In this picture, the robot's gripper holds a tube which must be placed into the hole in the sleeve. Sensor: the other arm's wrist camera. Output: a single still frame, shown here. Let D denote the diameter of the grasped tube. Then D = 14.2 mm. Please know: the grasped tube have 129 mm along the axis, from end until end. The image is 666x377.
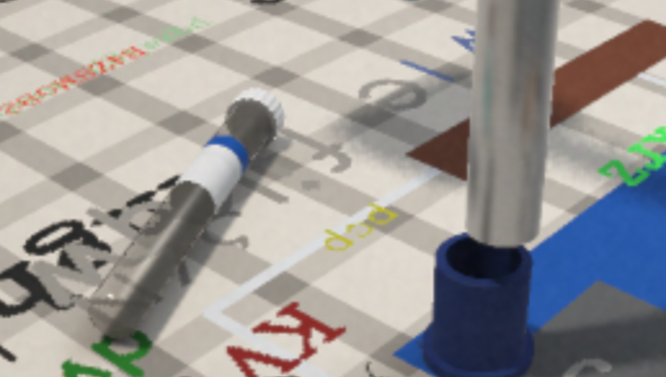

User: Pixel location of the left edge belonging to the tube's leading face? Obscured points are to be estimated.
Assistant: (465, 224)

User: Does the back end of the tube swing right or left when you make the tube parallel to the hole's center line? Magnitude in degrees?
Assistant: Right, 1 deg

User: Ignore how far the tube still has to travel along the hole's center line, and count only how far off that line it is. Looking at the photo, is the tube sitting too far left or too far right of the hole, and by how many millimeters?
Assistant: Too far right, 3 mm

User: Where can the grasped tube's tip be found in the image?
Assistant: (502, 226)

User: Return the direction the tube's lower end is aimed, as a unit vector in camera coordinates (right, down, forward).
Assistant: [-0.10, 0.81, 0.58]

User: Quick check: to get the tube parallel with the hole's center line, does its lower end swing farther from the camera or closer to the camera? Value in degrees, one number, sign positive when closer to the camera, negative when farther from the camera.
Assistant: -2

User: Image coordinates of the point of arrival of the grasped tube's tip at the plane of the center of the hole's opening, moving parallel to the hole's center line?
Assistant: (499, 266)

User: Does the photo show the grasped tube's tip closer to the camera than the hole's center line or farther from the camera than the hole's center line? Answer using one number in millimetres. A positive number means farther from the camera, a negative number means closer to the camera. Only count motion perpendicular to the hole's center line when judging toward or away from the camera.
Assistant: -3

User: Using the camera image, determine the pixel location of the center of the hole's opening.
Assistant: (483, 256)

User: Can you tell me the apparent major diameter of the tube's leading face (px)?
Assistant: 76 px

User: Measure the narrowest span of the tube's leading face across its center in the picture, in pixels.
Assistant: 39 px
